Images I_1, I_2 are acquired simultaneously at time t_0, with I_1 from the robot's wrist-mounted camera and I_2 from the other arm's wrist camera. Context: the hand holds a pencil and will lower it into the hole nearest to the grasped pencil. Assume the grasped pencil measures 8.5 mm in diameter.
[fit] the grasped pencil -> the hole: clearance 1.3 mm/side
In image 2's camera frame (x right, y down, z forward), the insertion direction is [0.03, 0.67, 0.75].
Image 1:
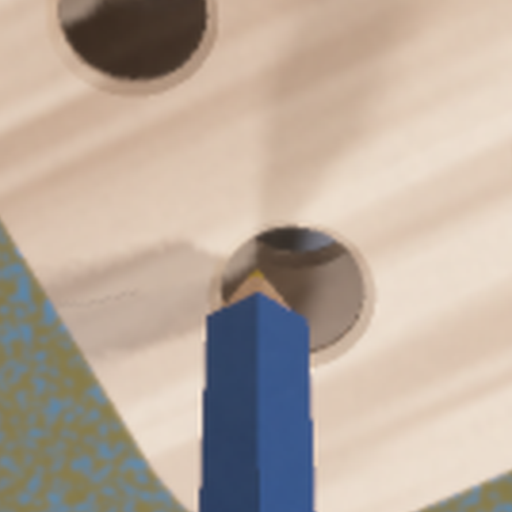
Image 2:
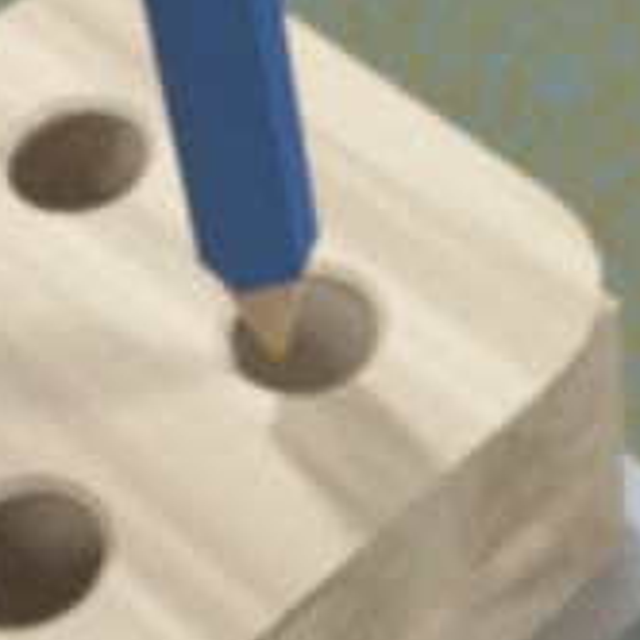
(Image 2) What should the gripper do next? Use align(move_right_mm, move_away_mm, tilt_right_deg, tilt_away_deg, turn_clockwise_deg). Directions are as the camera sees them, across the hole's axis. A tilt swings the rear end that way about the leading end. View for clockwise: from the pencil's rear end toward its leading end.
align(1.9, 3.0, 0, -2, 0)
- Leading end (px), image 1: (256, 276)
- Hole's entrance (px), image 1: (292, 295)
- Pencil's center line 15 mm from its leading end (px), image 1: (256, 369)
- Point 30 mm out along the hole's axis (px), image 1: (283, 493)
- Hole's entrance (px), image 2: (302, 327)
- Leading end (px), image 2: (279, 353)
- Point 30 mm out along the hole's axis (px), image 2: (247, 34)
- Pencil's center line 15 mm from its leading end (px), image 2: (252, 209)
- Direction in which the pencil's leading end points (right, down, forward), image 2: [0.03, 0.69, 0.72]
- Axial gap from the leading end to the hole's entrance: 1 mm
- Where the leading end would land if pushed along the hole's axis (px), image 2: (281, 364)
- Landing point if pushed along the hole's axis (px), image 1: (256, 268)
